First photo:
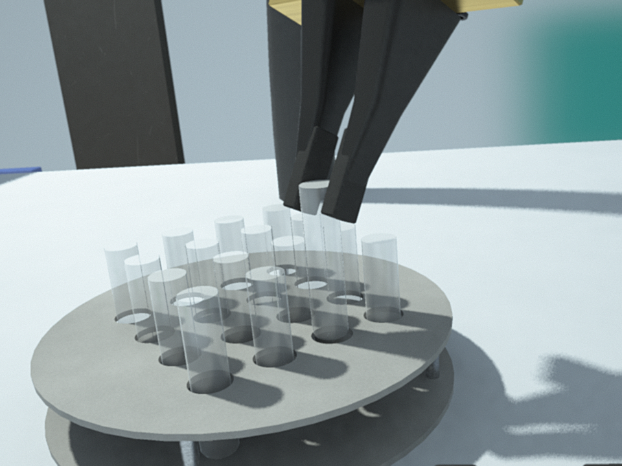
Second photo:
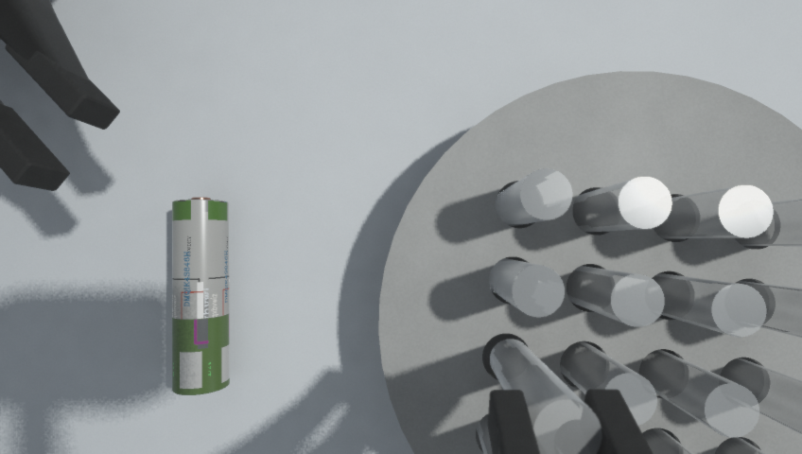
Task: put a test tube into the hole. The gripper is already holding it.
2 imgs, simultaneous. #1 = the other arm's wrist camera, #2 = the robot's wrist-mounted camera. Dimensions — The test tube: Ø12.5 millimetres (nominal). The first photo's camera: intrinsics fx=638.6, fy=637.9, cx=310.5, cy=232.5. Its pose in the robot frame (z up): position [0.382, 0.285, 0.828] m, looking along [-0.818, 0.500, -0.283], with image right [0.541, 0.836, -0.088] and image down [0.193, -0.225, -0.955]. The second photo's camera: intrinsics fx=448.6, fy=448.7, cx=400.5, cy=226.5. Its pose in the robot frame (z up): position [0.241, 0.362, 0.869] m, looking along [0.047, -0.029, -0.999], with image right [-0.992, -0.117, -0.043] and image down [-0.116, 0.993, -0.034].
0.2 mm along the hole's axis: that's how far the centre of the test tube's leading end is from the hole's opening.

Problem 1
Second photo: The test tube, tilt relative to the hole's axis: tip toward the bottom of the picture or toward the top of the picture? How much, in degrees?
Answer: 0°

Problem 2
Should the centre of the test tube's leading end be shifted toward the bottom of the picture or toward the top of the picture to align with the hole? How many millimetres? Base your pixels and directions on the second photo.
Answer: 0 mm

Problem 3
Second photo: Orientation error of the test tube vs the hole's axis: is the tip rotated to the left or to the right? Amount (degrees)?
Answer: 0°
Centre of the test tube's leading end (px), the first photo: (330, 332)
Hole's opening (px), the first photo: (332, 334)
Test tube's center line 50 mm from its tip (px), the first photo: (318, 193)
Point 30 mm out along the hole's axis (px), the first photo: (324, 252)
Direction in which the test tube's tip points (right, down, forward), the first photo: [0.09, 0.96, 0.28]
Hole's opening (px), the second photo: (506, 357)
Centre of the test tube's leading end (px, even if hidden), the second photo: (510, 358)
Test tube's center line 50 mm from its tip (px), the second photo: (562, 426)
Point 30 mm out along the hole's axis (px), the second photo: (530, 390)
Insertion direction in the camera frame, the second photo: [0.04, 0.03, 1.00]
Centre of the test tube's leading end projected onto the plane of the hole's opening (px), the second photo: (509, 358)
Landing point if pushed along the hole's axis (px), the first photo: (330, 333)
